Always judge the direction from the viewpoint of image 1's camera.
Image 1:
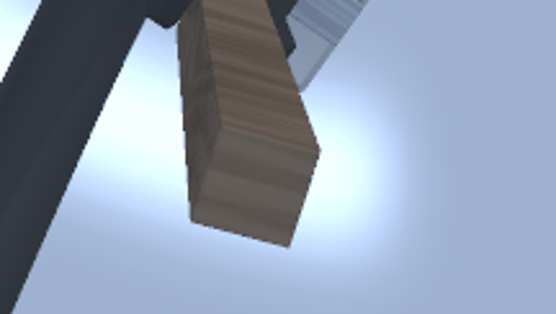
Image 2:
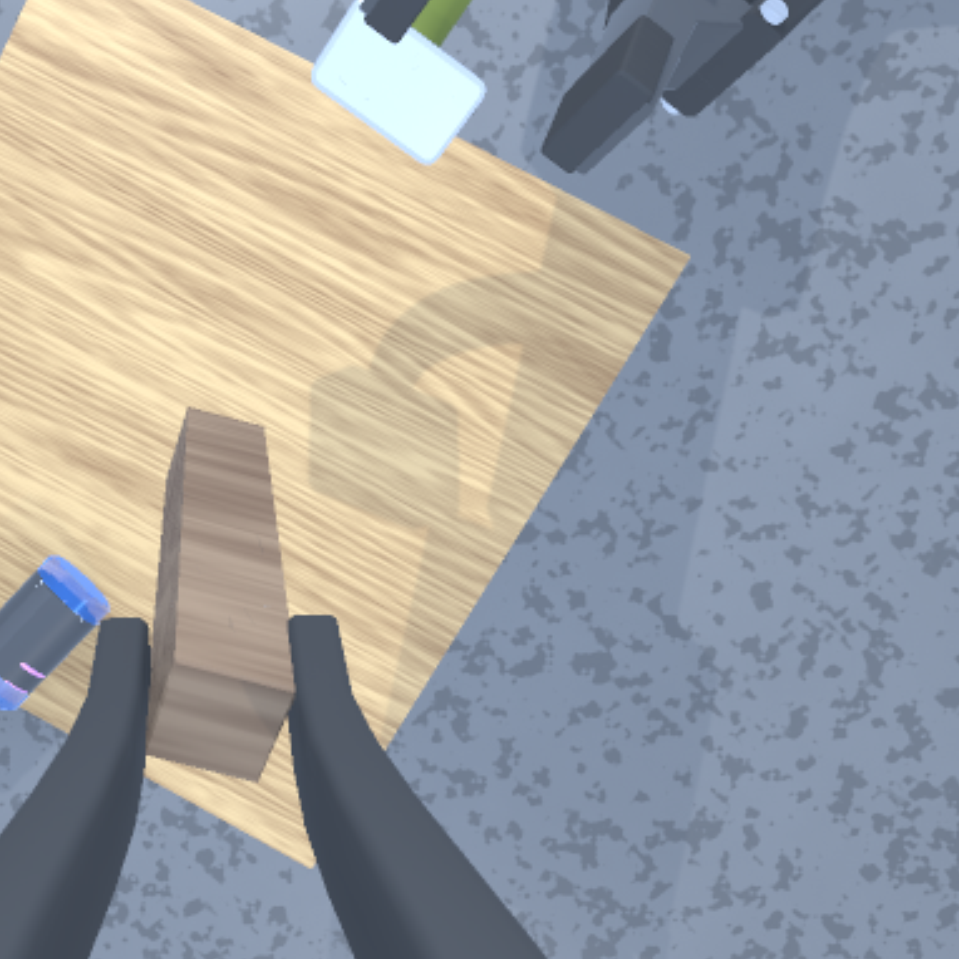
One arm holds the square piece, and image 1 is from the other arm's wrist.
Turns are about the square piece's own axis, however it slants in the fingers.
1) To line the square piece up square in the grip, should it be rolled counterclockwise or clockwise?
Clockwise
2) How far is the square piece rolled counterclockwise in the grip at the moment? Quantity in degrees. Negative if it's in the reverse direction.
18
